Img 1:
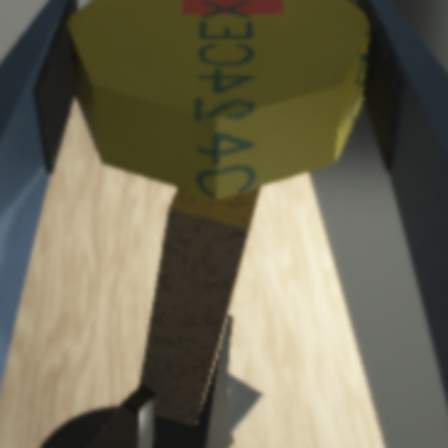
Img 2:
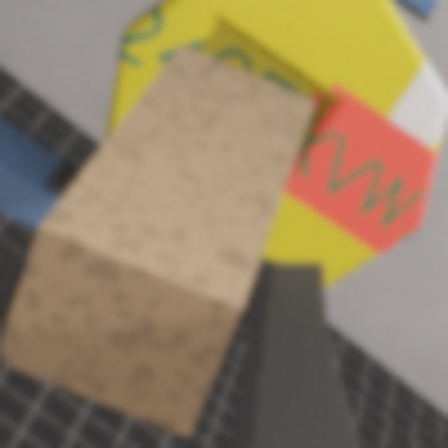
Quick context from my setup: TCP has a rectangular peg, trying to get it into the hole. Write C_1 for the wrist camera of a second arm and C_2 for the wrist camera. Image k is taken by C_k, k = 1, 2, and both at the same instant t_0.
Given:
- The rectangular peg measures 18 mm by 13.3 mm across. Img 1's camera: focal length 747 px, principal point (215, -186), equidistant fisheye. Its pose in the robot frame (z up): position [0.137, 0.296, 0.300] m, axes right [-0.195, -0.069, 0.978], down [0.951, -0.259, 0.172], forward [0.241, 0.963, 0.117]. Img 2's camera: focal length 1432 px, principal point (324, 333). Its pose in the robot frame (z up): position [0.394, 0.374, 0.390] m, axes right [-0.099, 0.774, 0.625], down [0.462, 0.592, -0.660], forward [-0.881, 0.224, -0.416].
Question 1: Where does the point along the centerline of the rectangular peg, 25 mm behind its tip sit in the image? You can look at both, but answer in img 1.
(200, 278)
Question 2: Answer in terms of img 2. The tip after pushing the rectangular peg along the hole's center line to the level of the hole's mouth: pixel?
(232, 104)
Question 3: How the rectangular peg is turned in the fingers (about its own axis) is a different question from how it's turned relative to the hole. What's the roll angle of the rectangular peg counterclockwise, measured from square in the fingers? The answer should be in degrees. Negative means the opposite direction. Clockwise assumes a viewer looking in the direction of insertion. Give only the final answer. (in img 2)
-21
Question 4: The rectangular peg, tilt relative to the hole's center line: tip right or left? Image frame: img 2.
Right
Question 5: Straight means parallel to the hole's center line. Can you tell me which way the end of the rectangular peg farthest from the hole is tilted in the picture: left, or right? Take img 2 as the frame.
Left
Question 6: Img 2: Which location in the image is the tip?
(229, 120)
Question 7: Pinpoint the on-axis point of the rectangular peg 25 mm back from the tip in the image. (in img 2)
(196, 184)
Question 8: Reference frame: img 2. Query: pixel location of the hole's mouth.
(247, 106)
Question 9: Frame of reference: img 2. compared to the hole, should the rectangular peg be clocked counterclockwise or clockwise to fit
clockwise
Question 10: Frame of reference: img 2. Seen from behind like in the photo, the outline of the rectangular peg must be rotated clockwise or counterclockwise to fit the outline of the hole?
clockwise
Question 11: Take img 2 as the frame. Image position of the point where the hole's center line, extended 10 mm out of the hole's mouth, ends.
(245, 119)
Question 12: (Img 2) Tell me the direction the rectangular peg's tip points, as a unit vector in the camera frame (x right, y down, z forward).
[0.09, -0.41, 0.91]
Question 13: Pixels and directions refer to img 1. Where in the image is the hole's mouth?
(225, 122)
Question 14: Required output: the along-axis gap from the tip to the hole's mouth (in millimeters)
12.7
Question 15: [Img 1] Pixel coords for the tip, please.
(220, 185)
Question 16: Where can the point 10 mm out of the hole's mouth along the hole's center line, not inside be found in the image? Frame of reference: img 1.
(225, 167)
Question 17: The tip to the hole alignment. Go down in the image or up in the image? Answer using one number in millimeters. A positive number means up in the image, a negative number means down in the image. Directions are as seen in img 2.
-0.3
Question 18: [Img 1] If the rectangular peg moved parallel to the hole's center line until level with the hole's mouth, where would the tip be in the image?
(220, 129)
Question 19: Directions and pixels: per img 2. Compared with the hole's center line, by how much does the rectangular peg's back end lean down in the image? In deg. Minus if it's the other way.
6
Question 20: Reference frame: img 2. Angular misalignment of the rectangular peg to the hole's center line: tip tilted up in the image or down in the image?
Up
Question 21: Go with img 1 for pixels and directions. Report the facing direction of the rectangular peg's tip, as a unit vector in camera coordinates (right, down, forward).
[0.14, -0.96, -0.22]
